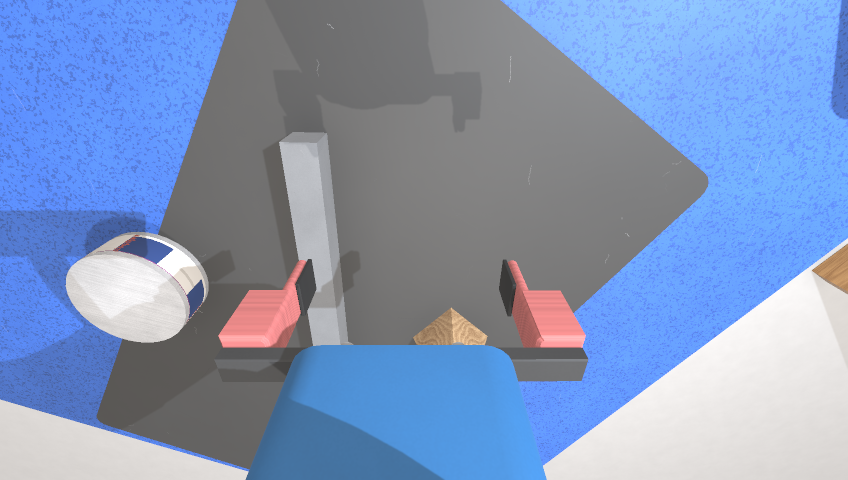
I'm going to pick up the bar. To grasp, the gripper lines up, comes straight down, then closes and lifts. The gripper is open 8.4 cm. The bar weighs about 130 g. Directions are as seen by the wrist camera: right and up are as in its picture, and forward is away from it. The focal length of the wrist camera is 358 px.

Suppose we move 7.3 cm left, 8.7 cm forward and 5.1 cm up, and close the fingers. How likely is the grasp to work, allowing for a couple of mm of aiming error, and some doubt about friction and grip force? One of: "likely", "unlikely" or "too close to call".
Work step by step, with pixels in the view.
Open fingertips: (246, 187) and (368, 188)
Their height above the table: 2.0 cm
Way in: clear.
The fingers overlap it by 0.9 cm from their tips.
Width at the pads: 2.3 cm
Once gripped, the pads press on it head-on.
Weight: about 130 g
Center of mass: (322, 275), 7.6 cm horizontally from the middle of where it's gripped
The pads can hold that.
Answer: likely

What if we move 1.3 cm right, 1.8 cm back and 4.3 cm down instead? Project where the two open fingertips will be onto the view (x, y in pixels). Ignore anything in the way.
(333, 385) and (541, 385)

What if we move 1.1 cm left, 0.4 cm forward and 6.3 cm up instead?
(293, 135) and (476, 137)
